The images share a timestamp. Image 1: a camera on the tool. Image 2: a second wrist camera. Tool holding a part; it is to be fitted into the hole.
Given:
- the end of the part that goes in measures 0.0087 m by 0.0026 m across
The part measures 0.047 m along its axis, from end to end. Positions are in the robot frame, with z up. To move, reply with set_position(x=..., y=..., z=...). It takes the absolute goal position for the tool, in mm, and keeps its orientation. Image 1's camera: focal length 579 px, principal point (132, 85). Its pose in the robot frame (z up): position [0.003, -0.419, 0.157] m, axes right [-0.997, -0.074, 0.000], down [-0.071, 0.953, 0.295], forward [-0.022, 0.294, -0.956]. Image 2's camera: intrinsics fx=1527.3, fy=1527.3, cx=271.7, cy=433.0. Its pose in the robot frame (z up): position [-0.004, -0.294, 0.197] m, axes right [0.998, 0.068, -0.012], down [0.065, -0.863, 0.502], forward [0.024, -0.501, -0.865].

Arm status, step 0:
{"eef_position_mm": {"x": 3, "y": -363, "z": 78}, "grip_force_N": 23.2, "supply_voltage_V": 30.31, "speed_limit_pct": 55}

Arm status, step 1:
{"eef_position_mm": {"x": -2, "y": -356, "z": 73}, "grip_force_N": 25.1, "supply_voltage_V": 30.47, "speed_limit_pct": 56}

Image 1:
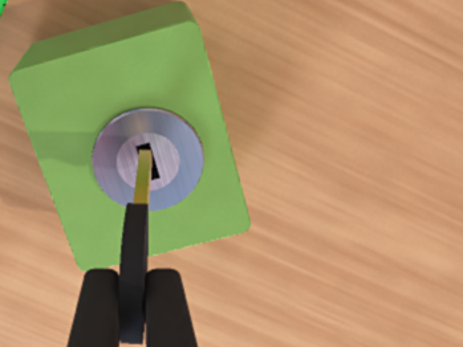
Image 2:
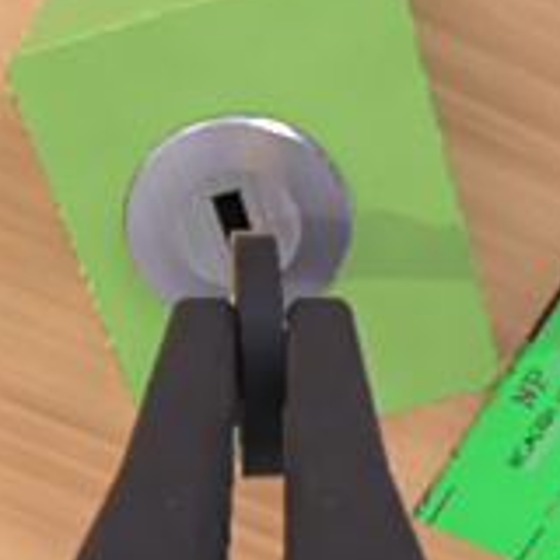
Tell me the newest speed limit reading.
56%

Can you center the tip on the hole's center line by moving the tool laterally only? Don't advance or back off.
set_position(x=-3, y=-354, z=73)
